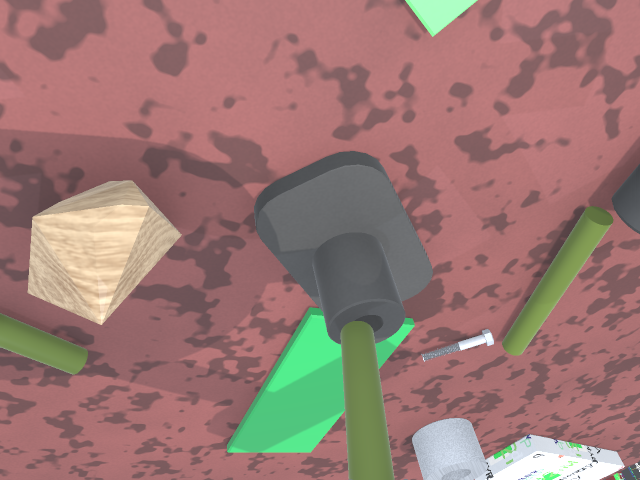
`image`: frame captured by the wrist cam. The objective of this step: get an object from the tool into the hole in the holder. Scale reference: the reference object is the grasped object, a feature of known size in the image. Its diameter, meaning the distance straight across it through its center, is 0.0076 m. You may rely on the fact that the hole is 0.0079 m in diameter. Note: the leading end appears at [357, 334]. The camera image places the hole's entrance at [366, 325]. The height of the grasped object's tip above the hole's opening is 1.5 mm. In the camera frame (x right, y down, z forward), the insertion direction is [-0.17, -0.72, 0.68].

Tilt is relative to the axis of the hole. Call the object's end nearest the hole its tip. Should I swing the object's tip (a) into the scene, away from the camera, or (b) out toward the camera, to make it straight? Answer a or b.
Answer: b

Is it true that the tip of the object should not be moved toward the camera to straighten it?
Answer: No

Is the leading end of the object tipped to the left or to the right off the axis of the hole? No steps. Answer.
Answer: Right

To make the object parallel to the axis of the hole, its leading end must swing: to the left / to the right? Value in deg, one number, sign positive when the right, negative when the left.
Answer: -5
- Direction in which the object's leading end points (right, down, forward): [0.00, -0.47, 0.88]
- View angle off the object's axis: 38 degrees
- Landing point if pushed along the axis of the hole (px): [355, 328]
